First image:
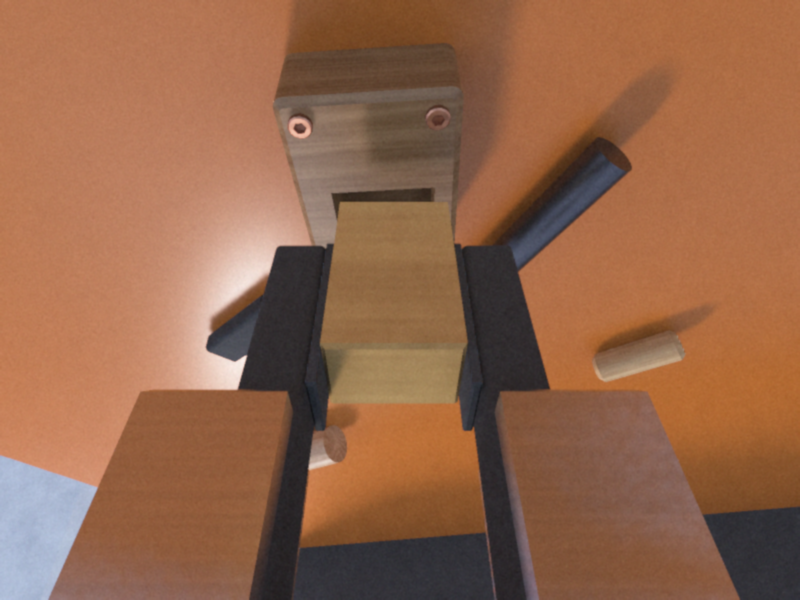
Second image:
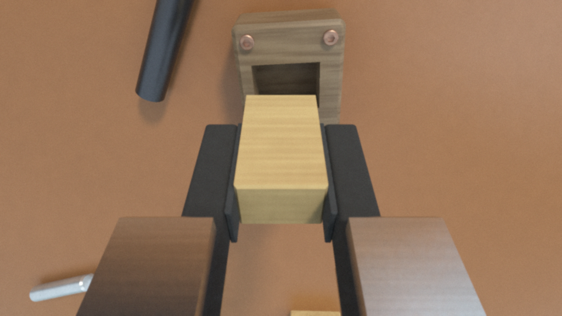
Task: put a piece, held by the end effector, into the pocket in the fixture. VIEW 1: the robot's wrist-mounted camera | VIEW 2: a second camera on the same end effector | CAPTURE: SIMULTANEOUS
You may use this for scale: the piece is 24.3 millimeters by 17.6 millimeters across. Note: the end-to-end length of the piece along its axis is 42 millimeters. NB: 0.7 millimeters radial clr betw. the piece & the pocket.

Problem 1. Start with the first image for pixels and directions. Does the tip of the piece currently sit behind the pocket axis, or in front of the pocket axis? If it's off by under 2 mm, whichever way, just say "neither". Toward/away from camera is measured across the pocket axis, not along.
In front
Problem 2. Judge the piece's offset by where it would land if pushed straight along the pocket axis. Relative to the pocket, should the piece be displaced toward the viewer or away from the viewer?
Away from the viewer
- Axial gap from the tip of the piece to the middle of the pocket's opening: 11 mm
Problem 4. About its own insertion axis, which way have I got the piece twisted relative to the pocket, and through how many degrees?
Clockwise, through 3 degrees.
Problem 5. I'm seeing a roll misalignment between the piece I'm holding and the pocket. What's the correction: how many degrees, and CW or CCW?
3° CCW
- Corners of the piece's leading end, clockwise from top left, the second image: [248, 95], [313, 95], [310, 130], [251, 130]
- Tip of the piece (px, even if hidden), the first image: [393, 231]
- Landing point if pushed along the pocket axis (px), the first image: [393, 201]
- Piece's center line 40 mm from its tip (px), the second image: [280, 200]
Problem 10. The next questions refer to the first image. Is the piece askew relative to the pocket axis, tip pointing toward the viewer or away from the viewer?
Away
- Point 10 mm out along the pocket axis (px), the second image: [286, 99]
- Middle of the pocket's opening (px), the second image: [286, 87]
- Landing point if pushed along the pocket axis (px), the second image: [281, 101]
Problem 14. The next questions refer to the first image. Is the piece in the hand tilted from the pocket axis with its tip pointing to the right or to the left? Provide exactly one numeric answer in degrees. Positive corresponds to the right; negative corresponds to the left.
1
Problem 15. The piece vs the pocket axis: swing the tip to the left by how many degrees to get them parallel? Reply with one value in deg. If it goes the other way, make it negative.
1
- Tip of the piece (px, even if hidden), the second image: [280, 114]
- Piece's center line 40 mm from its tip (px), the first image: [393, 366]
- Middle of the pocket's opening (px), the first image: [385, 218]
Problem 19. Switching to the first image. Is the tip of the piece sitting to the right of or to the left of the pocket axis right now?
Right
